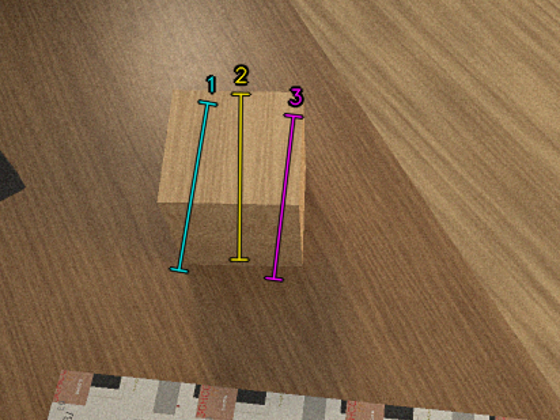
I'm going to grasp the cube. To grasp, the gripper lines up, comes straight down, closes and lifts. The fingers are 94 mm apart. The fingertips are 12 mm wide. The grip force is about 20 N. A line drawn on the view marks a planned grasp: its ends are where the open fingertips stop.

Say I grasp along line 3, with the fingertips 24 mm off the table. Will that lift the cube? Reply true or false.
true
